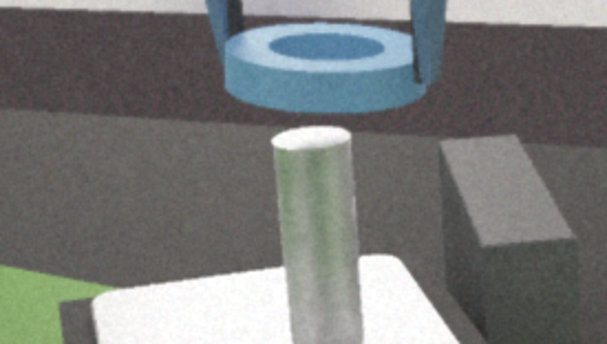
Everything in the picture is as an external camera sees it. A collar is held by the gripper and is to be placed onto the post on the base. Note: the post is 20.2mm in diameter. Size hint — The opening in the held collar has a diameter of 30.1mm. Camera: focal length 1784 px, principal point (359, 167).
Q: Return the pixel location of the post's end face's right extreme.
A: (350, 135)
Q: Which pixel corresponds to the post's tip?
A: (311, 138)
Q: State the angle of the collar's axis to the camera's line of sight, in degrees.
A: 75.0°
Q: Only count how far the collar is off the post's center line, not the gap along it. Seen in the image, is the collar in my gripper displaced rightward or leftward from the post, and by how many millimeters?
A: Rightward, 4.7 mm
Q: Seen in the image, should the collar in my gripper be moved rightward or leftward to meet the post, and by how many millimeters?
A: Leftward, 4.7 mm
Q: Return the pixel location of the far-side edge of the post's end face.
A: (310, 128)
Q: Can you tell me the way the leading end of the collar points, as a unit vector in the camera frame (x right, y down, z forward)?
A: [-0.02, 0.95, 0.30]
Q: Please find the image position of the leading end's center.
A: (325, 86)
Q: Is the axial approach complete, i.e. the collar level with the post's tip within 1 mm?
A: no
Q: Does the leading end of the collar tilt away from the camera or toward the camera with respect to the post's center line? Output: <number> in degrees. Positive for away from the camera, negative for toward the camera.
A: 1.4
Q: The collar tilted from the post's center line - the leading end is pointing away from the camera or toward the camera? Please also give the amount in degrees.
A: away, 1.4°
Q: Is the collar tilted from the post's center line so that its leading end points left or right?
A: left
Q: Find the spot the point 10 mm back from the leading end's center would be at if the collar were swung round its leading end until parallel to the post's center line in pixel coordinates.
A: (322, 48)
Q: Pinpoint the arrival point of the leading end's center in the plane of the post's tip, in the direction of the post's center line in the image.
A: (329, 137)
